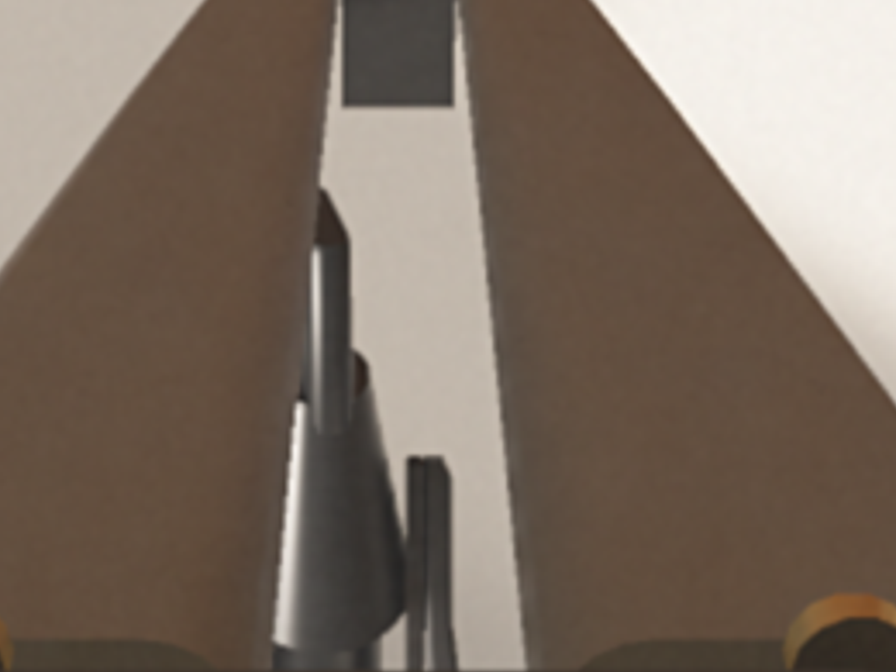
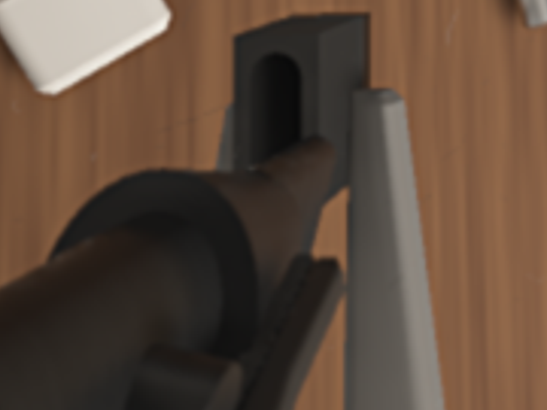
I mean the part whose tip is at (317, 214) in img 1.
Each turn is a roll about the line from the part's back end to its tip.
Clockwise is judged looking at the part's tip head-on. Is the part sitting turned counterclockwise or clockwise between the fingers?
Counterclockwise

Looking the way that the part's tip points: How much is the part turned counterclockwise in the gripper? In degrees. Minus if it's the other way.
-14

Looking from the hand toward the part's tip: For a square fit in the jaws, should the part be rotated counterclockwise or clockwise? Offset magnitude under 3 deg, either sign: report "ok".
Counterclockwise

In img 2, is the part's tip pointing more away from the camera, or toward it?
Away
